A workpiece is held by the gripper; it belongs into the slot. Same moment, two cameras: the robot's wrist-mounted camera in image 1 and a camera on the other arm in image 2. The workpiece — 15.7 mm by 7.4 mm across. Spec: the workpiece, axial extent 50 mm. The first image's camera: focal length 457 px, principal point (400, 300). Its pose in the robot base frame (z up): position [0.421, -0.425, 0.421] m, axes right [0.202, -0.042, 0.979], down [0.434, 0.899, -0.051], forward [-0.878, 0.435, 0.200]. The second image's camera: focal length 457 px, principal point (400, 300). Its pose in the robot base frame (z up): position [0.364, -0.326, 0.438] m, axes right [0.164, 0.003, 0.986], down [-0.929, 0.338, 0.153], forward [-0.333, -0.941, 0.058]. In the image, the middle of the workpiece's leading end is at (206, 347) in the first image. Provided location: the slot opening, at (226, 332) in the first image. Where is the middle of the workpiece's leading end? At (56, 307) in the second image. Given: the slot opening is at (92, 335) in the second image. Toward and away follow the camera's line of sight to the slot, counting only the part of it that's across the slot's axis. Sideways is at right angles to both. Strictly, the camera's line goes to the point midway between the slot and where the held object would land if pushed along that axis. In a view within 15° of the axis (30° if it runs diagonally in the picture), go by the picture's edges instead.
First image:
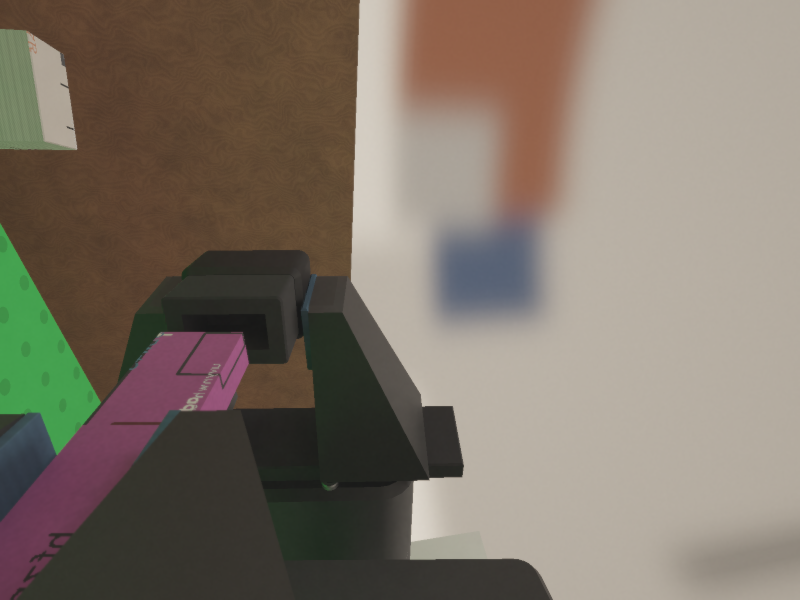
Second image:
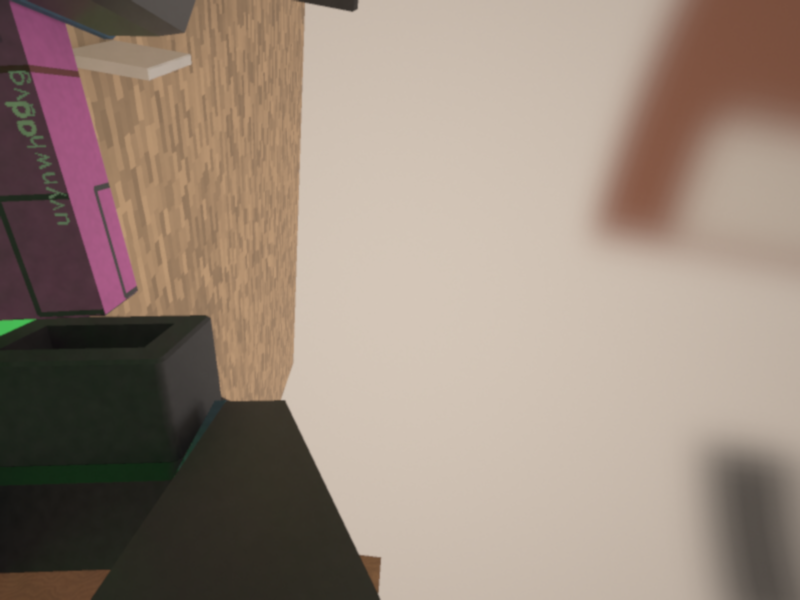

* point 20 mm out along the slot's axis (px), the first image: (187, 388)
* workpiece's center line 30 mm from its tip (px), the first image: (126, 470)
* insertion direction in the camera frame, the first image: [-0.04, -0.39, 0.92]
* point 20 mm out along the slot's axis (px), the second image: (55, 166)
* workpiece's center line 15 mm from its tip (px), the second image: (10, 176)
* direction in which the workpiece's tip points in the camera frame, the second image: [0.03, 0.92, 0.38]
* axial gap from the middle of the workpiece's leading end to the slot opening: 4.1 mm
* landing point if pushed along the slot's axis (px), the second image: (63, 339)
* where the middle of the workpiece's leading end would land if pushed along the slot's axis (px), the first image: (213, 337)

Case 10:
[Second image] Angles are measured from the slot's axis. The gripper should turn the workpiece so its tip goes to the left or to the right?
So the tip goes to the left.

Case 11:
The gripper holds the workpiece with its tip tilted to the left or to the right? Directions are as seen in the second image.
The tip is tilted to the right.

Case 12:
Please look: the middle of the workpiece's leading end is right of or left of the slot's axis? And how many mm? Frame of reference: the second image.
left, 2.9 mm

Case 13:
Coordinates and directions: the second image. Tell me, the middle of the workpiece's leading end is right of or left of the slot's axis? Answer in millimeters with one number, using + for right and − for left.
-2.9

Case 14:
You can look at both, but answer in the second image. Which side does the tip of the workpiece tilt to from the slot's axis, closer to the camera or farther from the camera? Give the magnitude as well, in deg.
farther, 3.5°
